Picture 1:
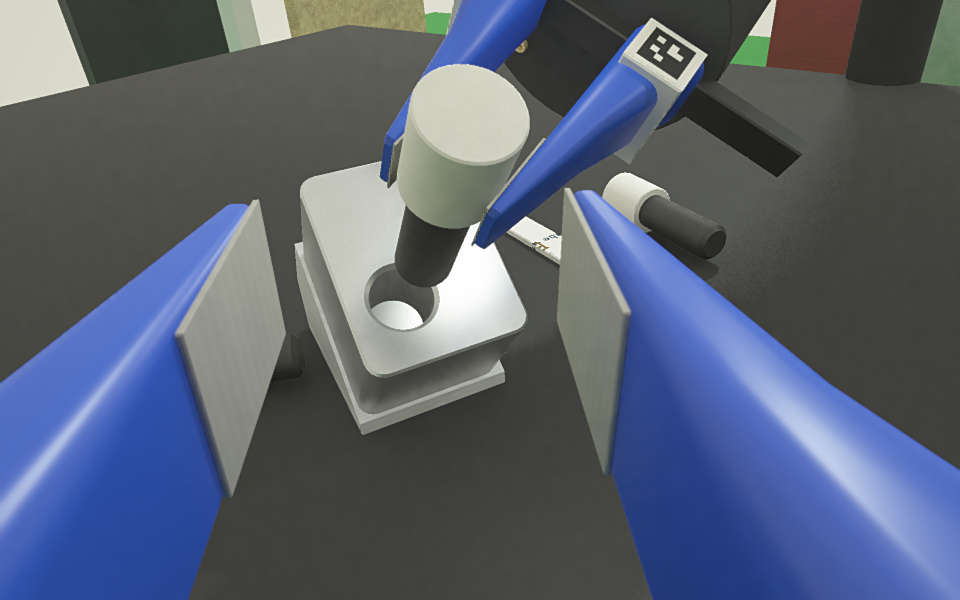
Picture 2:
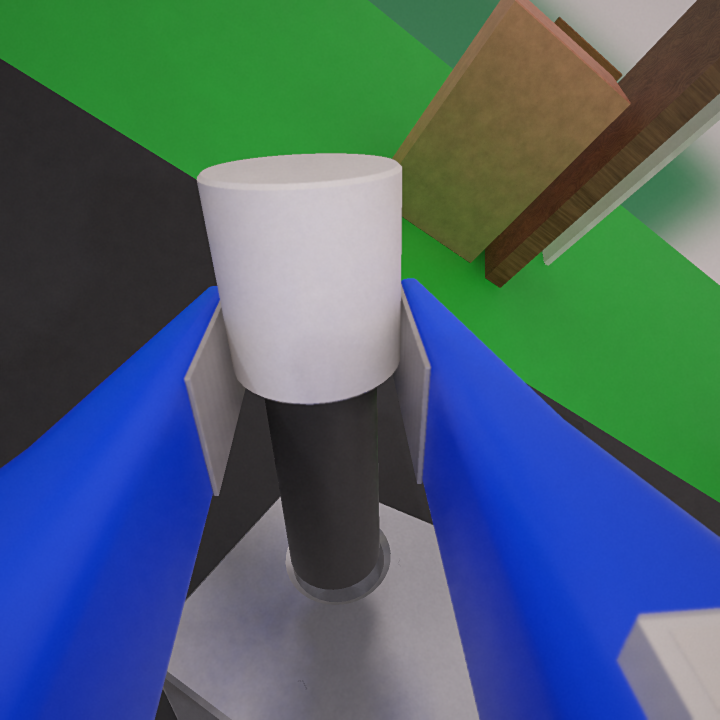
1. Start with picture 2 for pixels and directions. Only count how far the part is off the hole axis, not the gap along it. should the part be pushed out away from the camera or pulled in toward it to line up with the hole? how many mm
pushed out away from the camera, 7.9 mm

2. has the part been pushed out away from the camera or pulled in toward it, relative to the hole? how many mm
pulled in toward the camera, 7.9 mm
